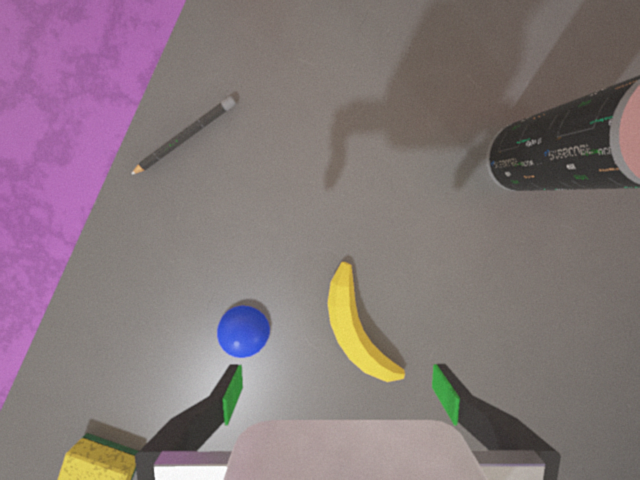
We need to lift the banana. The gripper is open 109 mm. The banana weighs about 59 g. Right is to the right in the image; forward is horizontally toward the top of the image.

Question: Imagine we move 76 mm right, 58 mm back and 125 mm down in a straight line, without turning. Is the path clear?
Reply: No
